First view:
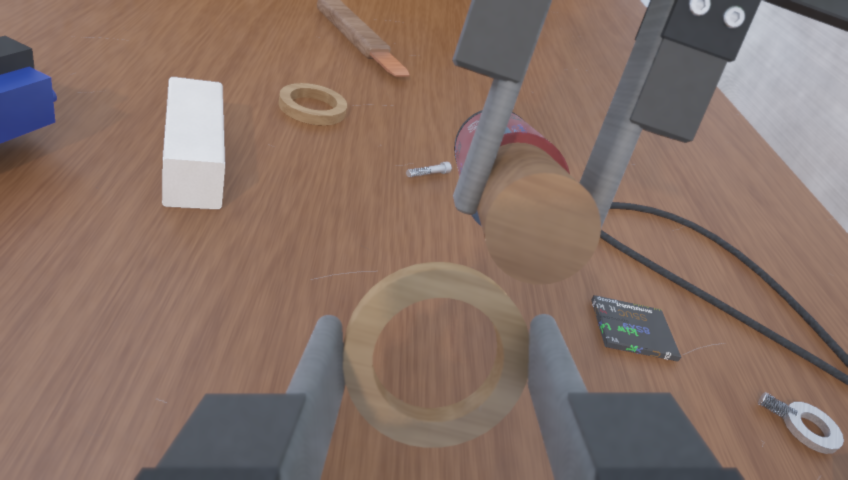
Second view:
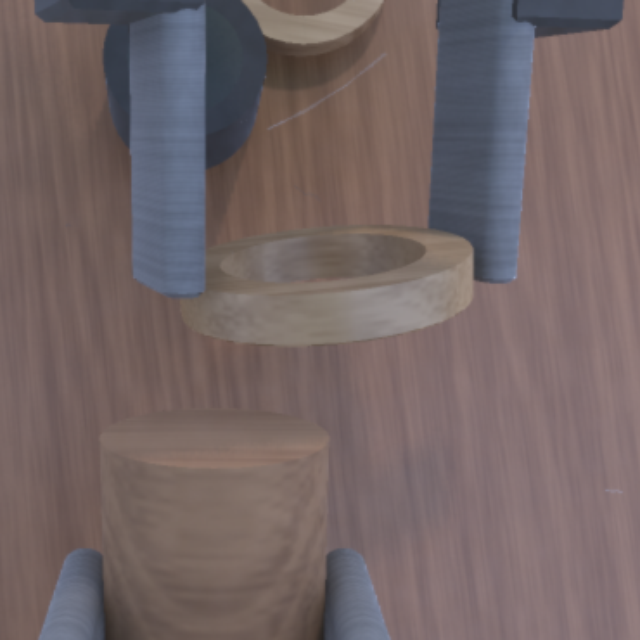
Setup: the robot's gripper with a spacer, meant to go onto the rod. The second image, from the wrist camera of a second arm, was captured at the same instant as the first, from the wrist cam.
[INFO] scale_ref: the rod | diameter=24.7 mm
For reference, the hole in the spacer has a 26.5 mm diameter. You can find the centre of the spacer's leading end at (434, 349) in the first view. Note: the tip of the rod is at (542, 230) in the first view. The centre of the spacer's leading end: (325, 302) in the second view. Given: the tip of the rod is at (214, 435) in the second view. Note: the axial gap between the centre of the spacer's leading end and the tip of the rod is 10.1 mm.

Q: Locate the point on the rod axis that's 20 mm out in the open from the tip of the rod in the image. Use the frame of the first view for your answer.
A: (560, 260)

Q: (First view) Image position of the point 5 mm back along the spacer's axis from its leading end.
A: (437, 358)

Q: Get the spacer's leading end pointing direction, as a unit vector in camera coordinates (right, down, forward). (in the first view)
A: [-0.11, -0.21, 0.97]

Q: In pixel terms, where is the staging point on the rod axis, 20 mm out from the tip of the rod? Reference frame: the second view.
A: (214, 248)

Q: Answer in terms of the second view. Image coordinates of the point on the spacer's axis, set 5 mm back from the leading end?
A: (322, 265)

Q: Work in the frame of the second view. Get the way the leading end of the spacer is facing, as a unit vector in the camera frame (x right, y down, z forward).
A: [0.10, 0.93, 0.35]

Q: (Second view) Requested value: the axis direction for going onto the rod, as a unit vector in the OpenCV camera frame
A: [0.00, 0.97, 0.24]

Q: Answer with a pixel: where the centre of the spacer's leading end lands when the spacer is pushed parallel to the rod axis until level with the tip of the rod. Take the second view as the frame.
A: (323, 378)

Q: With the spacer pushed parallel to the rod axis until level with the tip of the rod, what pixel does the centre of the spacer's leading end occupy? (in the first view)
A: (434, 328)

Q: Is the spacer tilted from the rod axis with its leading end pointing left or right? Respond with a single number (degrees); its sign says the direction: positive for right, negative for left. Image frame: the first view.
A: -8

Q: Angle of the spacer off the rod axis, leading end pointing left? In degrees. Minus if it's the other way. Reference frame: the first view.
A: 8

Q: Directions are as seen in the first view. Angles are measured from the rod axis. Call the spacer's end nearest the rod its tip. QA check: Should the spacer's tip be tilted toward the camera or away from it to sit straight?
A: The tip should be tilted 3° toward the camera.

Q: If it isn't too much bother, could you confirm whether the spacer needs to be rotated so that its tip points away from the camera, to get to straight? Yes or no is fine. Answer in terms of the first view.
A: No

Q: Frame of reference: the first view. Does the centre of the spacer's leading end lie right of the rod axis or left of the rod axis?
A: left

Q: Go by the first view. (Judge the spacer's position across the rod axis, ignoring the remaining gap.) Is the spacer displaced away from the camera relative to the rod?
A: Yes

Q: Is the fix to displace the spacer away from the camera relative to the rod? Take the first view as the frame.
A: No
